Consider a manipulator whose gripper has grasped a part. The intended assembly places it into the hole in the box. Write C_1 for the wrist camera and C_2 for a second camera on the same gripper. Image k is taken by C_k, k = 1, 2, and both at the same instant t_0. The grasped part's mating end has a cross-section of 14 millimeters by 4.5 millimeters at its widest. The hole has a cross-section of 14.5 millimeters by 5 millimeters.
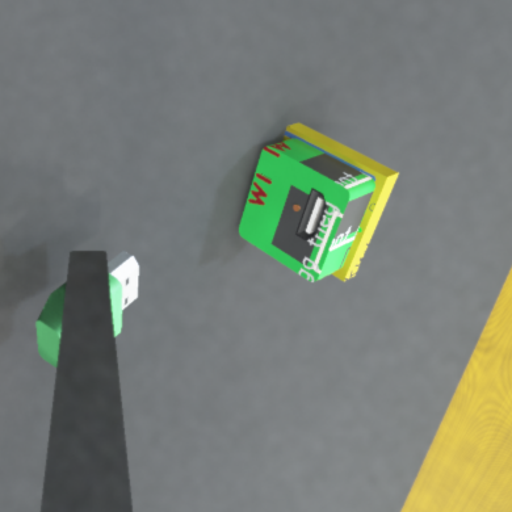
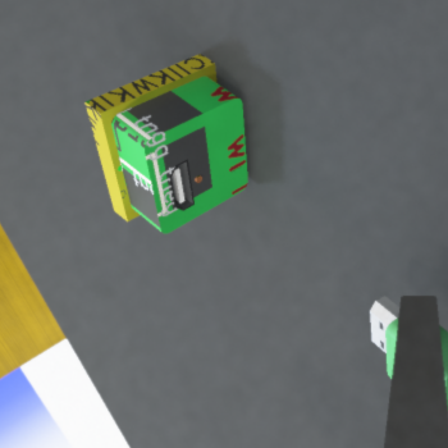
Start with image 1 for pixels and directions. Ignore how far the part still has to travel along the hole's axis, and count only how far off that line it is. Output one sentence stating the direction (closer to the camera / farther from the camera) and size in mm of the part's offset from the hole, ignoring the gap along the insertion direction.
The part is 2.4 mm farther from the camera.
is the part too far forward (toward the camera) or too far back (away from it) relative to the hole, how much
too far back, 2.4 mm
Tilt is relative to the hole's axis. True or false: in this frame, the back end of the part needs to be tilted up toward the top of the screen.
True
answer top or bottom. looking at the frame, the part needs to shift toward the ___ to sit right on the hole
bottom
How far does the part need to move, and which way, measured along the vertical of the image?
3.3 mm toward the bottom
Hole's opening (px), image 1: (312, 216)
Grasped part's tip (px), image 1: (130, 277)
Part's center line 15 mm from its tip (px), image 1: (88, 312)
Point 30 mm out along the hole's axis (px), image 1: (243, 245)
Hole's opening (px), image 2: (181, 187)
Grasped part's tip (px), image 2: (377, 321)
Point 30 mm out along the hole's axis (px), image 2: (260, 247)
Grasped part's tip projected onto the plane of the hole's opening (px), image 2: (194, 182)
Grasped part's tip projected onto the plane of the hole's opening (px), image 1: (300, 208)
